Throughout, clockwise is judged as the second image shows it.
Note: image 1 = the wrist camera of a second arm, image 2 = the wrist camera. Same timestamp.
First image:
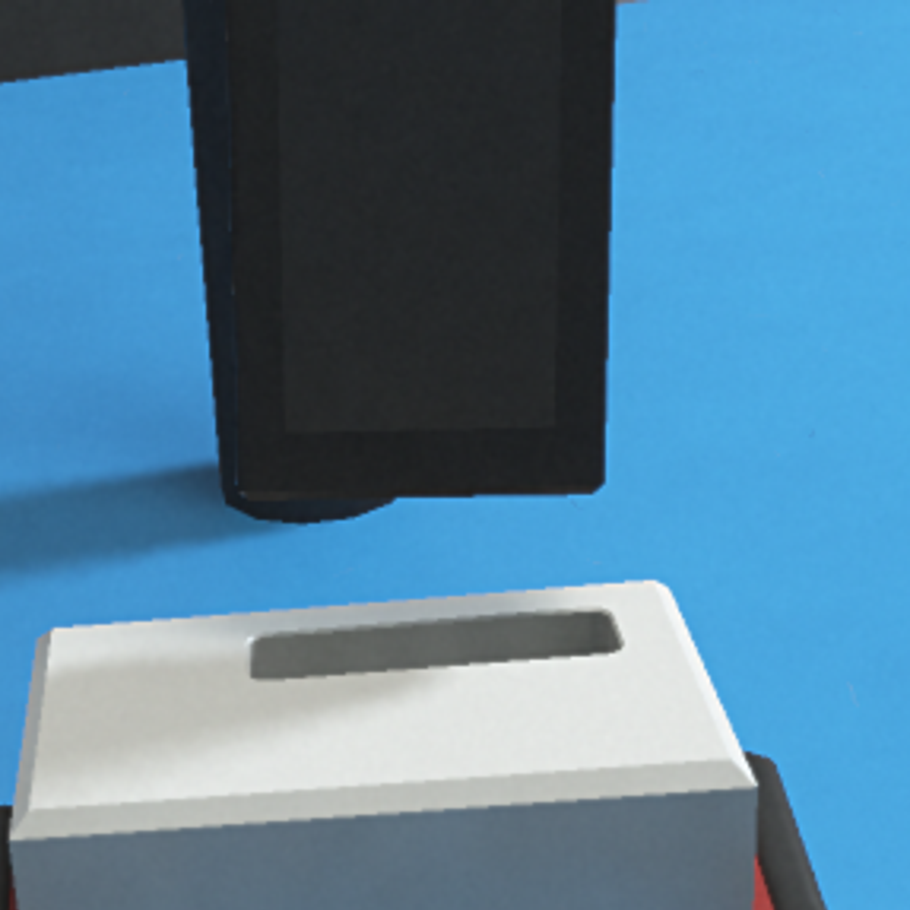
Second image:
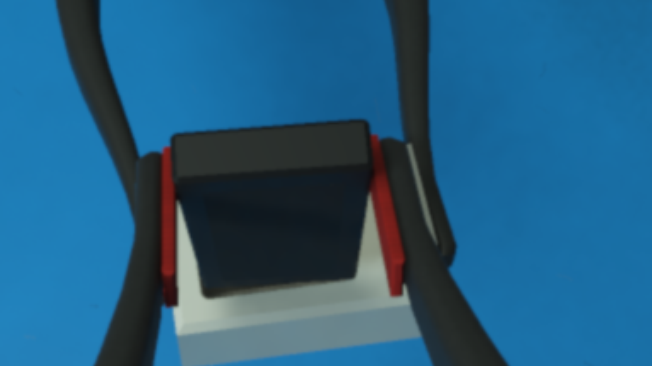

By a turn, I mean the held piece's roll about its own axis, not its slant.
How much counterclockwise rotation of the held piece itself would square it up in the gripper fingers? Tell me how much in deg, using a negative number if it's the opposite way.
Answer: 0
